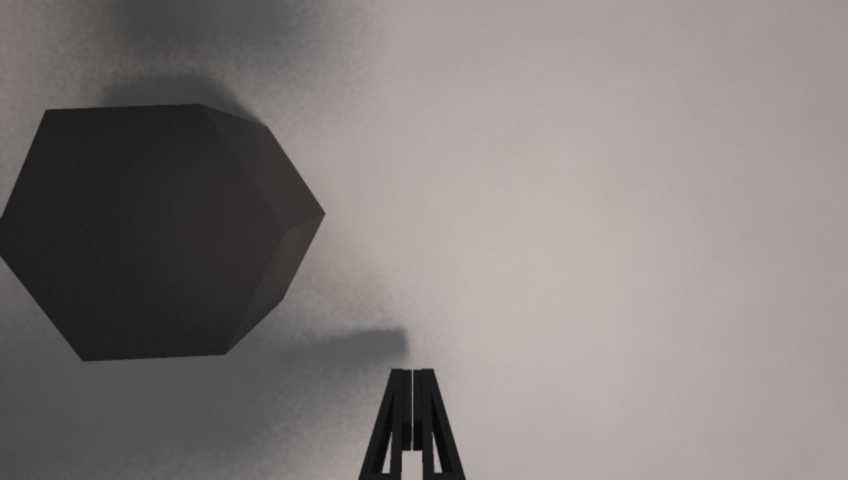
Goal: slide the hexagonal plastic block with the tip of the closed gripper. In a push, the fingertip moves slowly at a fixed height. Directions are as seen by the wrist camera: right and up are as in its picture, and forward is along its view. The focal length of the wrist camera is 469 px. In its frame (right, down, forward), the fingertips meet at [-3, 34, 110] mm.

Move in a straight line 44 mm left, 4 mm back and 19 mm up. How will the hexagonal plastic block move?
It slides, and turns clockwise by about 20° (seen from above).

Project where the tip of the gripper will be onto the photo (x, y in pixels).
[217, 305]

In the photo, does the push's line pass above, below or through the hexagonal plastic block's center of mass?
Below it

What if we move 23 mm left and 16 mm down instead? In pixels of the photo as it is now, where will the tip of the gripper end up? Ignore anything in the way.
[313, 452]
